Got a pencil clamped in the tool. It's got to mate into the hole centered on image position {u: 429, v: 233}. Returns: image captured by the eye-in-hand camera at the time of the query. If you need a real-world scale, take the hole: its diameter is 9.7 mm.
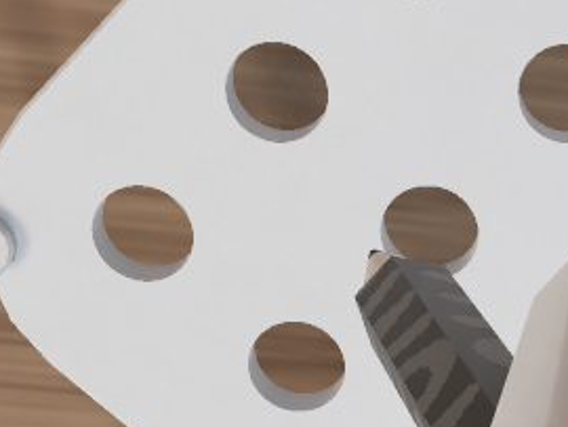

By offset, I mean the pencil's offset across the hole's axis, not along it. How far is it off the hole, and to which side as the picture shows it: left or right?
4.4 mm to the left
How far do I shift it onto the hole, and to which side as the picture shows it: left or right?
4.4 mm to the right
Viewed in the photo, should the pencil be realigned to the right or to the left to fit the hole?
Right
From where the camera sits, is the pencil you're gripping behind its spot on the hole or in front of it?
In front
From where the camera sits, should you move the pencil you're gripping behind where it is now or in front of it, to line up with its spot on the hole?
Behind
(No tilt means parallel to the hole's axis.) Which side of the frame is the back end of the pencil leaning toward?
Right
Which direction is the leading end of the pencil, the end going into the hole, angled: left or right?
left
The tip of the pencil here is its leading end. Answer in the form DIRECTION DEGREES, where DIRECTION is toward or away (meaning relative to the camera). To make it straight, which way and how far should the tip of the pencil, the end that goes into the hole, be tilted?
toward 4
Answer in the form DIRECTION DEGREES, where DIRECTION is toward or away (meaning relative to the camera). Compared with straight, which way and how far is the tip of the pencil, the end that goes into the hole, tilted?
away 4
